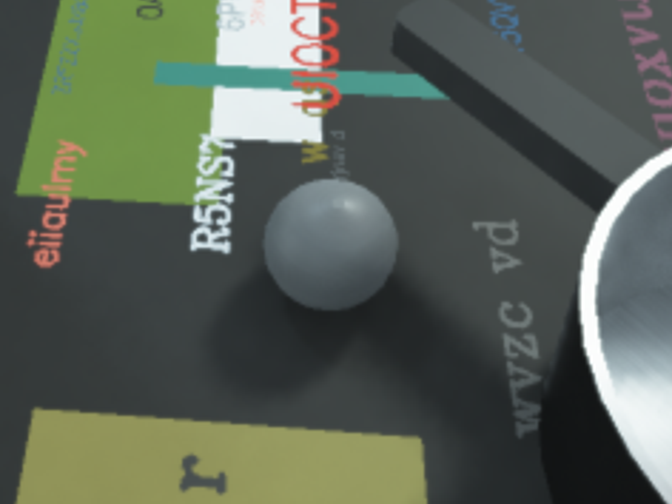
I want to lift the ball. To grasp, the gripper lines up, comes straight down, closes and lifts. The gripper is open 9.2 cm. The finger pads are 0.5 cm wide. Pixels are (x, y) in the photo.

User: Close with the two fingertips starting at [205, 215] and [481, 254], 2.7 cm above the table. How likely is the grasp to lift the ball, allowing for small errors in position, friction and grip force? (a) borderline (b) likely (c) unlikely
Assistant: b
